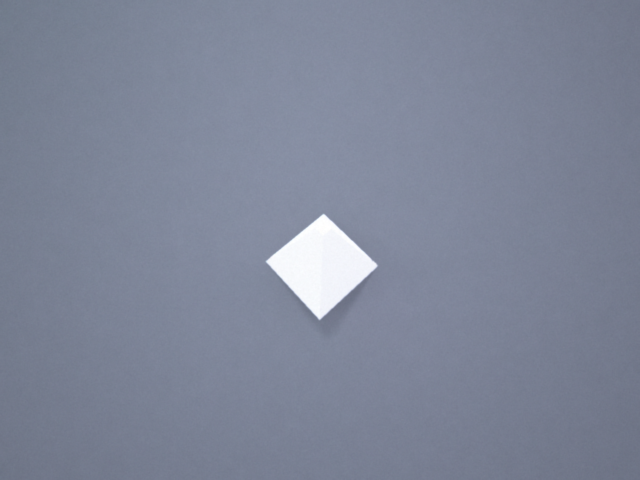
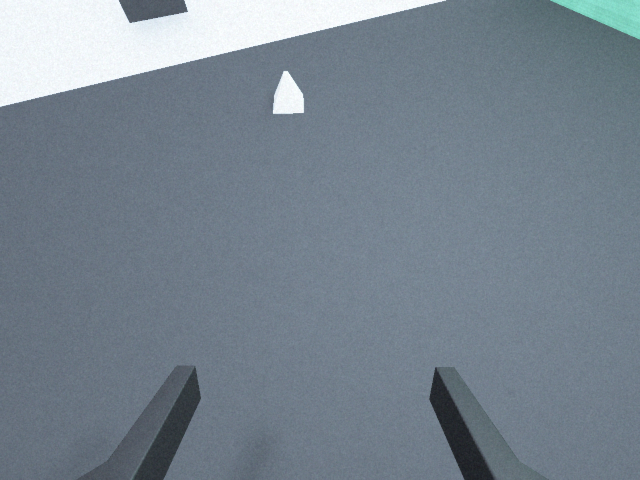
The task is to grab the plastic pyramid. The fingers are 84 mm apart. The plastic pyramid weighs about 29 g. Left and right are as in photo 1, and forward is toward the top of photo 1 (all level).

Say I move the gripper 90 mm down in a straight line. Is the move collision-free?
Yes.
